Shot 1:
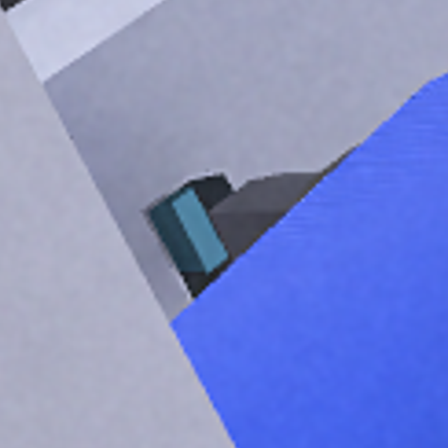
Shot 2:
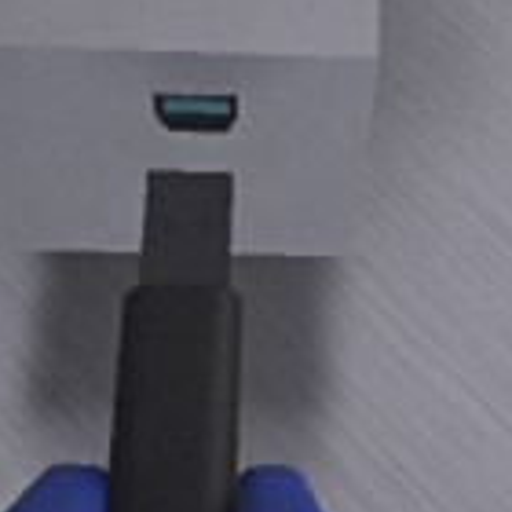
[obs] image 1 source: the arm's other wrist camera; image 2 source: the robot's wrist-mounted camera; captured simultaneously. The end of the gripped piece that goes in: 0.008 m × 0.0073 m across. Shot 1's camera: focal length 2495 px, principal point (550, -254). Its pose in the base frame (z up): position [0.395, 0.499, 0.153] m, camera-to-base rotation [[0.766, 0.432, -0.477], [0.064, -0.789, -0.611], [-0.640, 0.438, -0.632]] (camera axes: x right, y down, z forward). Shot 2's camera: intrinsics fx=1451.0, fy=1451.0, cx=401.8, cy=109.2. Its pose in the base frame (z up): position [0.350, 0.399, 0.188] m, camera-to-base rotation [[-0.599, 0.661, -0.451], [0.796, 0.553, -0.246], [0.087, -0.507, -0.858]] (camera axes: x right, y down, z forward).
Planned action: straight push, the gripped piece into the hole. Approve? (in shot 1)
Yes. It's lined up and straight, so push it straight in.
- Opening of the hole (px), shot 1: (205, 230)
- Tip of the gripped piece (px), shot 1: (264, 230)
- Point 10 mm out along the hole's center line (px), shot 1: (277, 230)
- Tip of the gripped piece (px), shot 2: (191, 187)
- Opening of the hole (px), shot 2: (196, 113)
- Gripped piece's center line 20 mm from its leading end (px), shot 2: (179, 387)
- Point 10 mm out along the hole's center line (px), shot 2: (190, 203)
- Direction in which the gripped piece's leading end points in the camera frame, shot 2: [-0.02, -0.86, 0.50]
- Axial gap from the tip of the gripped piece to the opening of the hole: 8.3 mm
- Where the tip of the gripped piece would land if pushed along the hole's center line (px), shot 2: (196, 113)
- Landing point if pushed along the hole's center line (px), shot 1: (205, 230)
